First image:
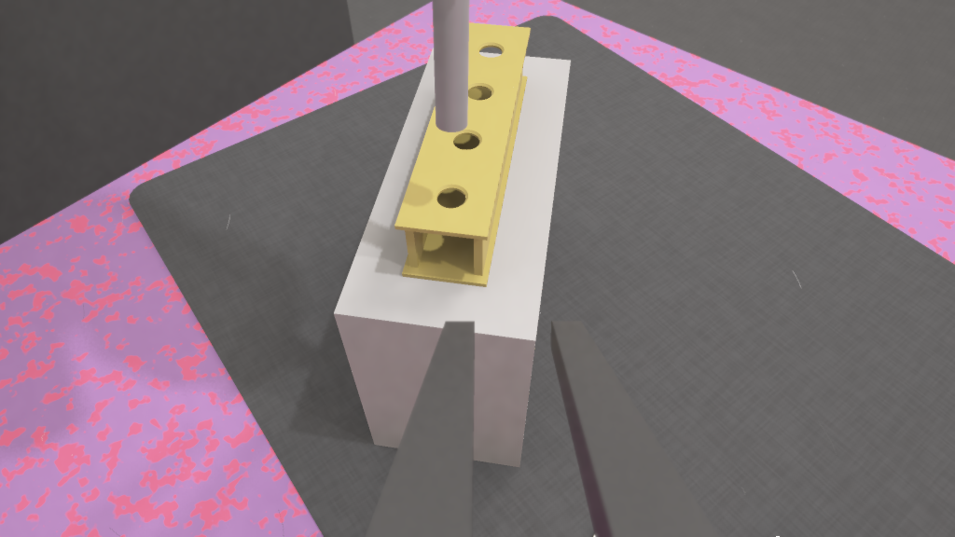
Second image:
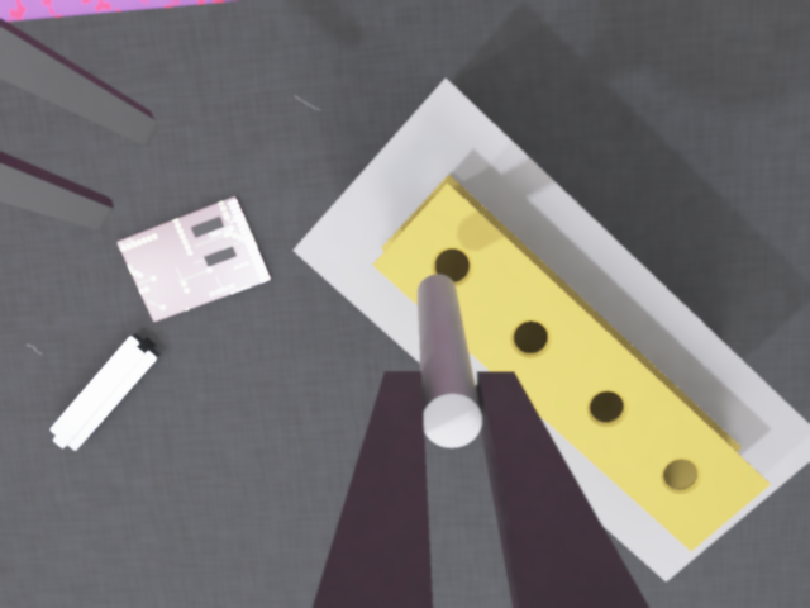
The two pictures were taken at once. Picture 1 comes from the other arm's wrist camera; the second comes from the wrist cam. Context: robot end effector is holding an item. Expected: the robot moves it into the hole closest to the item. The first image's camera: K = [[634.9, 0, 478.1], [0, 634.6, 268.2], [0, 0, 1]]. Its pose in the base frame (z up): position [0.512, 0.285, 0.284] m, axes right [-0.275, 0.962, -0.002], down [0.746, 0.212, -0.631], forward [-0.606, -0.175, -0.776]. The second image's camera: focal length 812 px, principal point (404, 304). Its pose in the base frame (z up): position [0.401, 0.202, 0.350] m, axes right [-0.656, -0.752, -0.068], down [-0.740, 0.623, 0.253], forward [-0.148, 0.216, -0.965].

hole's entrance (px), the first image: (451, 196)
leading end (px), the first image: (451, 123)
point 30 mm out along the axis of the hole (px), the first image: (447, 124)
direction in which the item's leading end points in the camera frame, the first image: [-0.02, 0.70, 0.71]
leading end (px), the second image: (436, 293)
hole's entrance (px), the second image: (452, 266)
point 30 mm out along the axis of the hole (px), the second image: (450, 292)
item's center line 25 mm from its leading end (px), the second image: (441, 331)
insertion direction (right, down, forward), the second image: [0.07, -0.25, 0.97]
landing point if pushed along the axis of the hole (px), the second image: (440, 264)
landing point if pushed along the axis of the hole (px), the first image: (455, 202)

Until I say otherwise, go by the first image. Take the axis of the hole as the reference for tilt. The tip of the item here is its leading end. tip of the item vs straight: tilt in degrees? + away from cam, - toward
-5°

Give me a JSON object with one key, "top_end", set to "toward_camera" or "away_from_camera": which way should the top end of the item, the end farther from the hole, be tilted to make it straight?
{"top_end": "toward_camera"}

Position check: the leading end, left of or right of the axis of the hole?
right

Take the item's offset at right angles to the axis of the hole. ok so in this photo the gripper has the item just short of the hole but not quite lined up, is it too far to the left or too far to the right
too far to the right

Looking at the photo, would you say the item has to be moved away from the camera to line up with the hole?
Yes

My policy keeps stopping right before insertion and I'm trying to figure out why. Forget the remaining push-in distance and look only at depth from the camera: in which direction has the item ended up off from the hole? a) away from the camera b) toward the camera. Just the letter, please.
b

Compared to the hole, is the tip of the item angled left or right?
Left.

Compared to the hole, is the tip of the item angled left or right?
Left.

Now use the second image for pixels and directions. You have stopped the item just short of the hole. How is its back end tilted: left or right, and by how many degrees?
Right, 4°

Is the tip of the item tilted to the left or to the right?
The tip is tilted to the left.

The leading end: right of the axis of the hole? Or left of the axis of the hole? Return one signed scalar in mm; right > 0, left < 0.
-3

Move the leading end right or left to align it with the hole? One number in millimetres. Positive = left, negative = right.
-3
